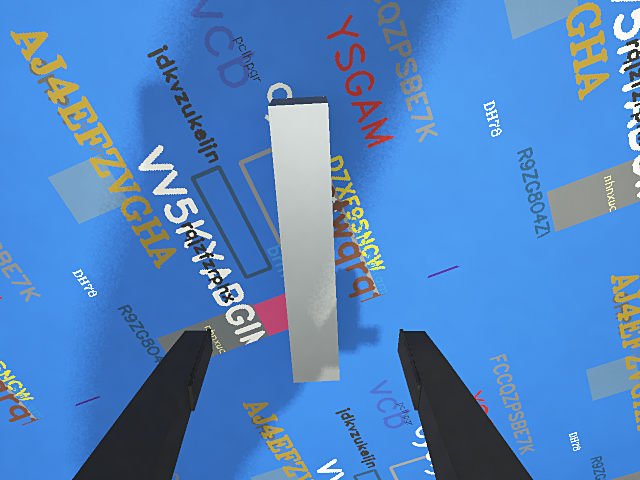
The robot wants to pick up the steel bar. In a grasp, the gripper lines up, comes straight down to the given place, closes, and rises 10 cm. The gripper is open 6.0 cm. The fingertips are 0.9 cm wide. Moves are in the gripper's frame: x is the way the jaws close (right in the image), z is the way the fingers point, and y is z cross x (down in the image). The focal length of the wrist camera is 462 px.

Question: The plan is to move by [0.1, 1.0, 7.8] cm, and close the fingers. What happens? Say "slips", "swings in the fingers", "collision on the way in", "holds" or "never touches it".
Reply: never touches it

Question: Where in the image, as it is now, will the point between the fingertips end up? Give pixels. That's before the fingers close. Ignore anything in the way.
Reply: [308, 260]

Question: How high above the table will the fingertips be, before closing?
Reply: 2.9 cm

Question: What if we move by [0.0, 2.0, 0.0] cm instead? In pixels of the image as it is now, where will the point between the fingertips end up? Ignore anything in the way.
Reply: [305, 388]

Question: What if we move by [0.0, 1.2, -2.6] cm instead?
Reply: [305, 428]

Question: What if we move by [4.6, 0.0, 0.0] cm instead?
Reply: [447, 339]

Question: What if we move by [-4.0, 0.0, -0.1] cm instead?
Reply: [180, 341]

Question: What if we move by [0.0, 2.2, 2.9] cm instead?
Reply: [305, 342]

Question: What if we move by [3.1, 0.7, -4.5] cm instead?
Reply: [432, 472]

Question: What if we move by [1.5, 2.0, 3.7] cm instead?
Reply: [342, 325]

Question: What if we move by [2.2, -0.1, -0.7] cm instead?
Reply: [376, 350]
